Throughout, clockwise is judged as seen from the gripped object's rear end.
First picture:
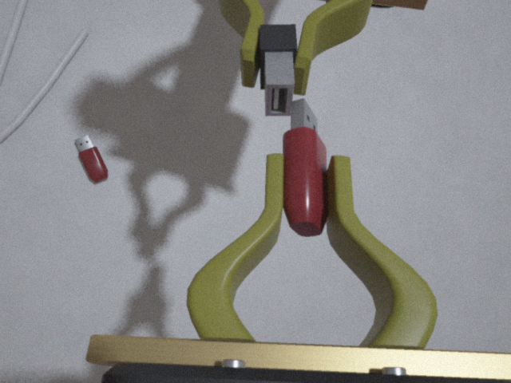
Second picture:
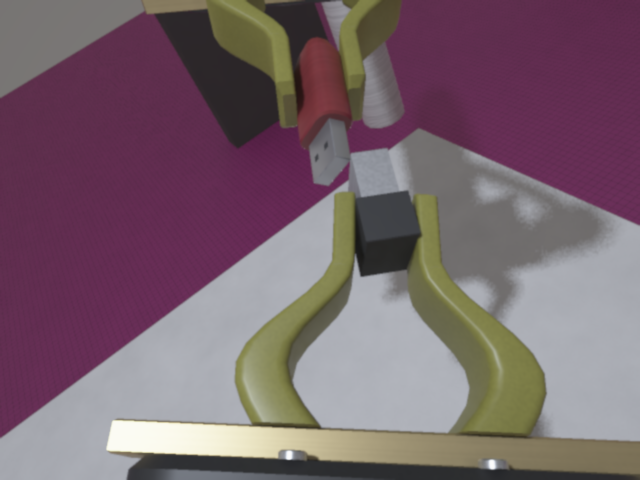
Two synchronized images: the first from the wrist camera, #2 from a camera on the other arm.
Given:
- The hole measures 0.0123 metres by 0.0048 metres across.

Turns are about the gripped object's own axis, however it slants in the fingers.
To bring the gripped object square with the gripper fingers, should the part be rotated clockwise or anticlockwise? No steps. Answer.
Clockwise

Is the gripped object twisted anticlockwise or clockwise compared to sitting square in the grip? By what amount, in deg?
Anticlockwise, 27°

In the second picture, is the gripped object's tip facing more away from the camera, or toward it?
Toward
